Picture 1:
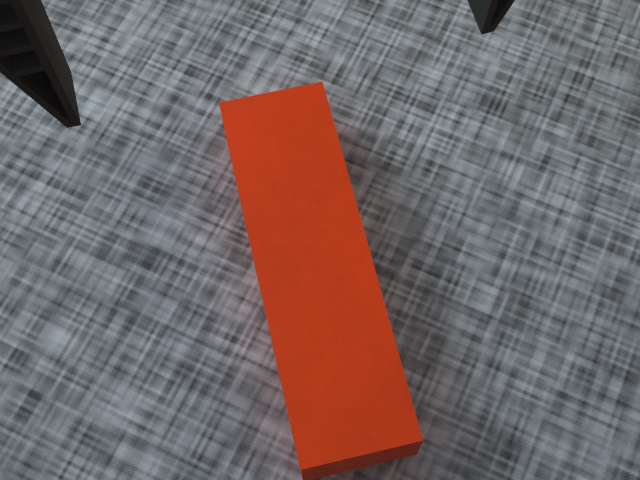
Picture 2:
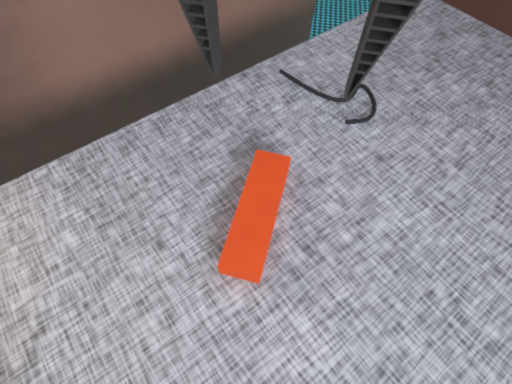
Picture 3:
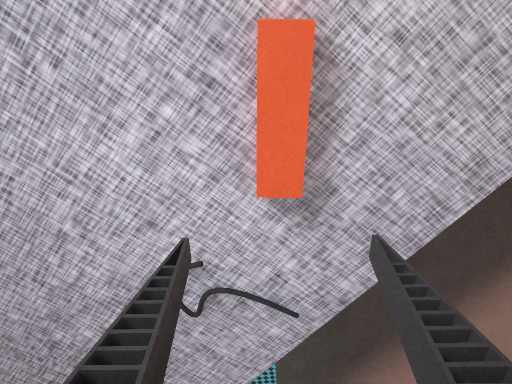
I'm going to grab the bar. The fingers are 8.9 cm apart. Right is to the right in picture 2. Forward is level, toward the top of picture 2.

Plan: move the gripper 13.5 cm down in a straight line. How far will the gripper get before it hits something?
All the way
